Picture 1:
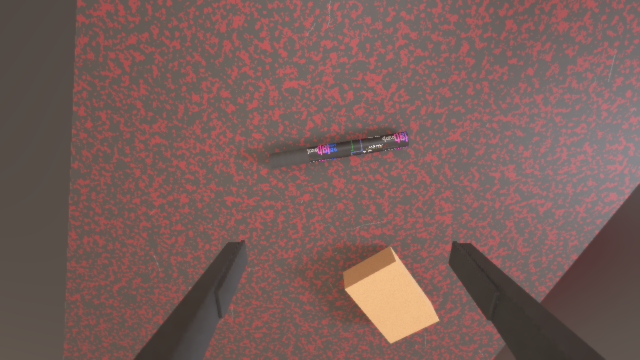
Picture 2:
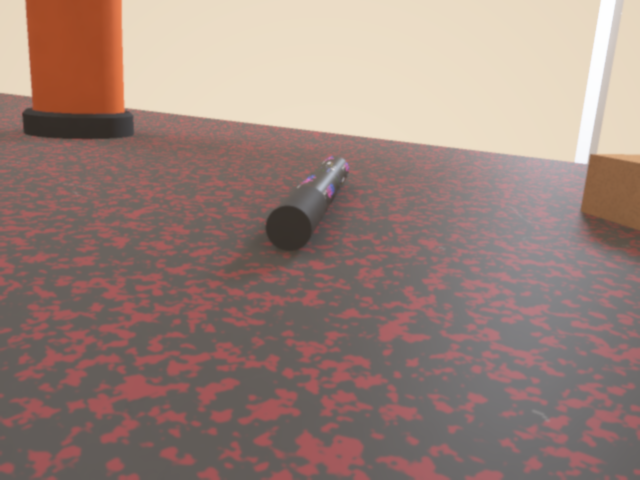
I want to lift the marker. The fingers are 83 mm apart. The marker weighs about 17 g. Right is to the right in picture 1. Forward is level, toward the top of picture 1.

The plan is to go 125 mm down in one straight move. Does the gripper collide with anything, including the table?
No.
